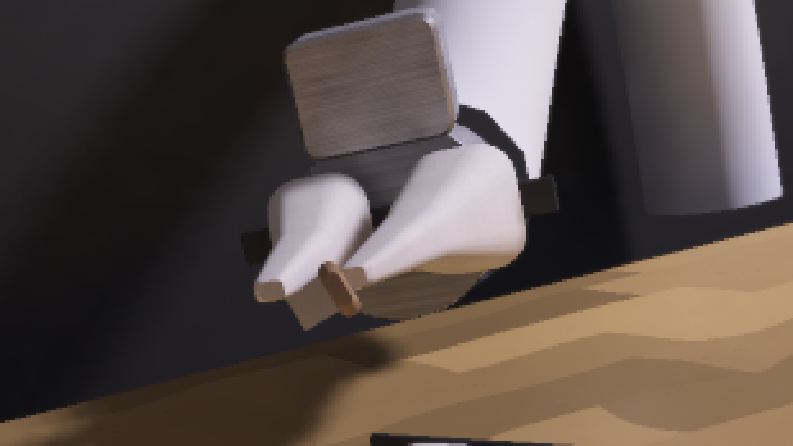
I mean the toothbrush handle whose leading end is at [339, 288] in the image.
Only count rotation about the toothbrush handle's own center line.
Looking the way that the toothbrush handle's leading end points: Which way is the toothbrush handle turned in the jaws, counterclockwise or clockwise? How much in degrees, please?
21 degrees clockwise

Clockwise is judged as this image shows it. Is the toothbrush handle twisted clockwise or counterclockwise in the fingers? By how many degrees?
21 degrees counterclockwise

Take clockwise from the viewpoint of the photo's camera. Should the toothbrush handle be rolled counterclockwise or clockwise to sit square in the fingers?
Clockwise

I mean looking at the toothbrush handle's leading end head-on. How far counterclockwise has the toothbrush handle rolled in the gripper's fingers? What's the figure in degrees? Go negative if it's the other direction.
21
